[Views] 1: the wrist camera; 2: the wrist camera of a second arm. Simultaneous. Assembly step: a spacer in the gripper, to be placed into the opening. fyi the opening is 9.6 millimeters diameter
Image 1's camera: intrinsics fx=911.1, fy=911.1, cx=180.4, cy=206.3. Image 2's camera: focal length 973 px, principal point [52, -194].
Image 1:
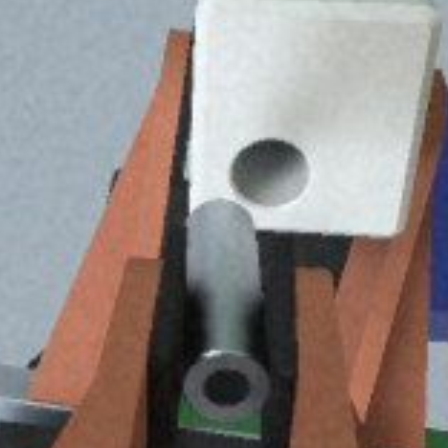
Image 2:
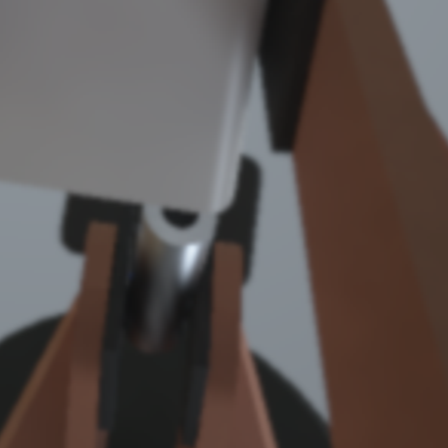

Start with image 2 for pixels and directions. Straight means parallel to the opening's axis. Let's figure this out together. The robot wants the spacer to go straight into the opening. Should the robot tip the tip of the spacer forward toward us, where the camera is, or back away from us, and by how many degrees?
Back away from us, 4 degrees.

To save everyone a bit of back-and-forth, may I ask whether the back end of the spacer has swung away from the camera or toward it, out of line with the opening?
Away

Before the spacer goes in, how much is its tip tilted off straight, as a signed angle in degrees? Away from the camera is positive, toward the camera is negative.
-4°

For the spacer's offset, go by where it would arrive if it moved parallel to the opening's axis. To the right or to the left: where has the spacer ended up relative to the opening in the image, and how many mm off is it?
To the right, 5.7 mm

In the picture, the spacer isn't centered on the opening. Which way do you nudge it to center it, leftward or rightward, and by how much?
Leftward, 5.7 mm

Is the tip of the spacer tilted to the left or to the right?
The tip is tilted to the right.

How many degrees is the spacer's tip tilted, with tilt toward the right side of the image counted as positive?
3°
